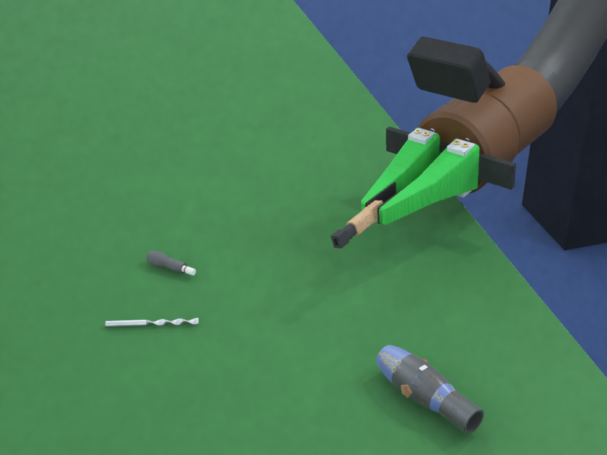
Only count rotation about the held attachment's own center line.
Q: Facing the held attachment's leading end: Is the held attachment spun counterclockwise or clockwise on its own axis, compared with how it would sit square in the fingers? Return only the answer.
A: Counterclockwise
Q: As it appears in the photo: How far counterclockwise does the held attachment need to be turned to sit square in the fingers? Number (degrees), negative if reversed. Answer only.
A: -15.1
